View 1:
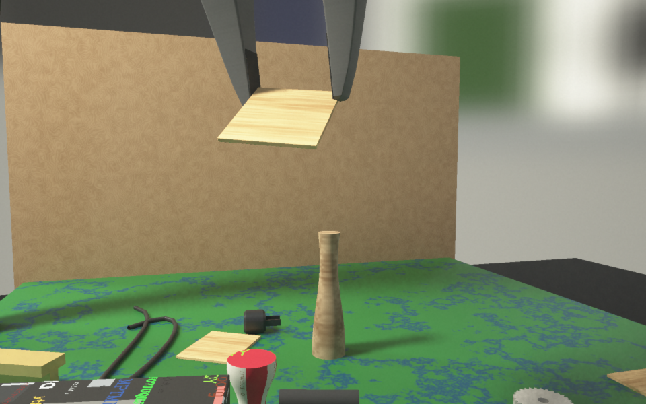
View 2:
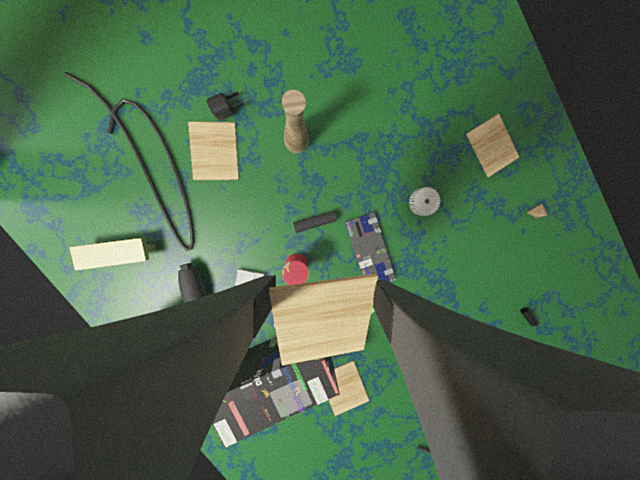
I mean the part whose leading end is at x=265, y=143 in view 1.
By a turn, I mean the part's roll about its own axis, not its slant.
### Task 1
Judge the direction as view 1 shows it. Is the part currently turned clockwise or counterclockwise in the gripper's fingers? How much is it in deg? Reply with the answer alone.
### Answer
13 deg clockwise
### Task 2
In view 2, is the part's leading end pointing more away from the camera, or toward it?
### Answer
Away
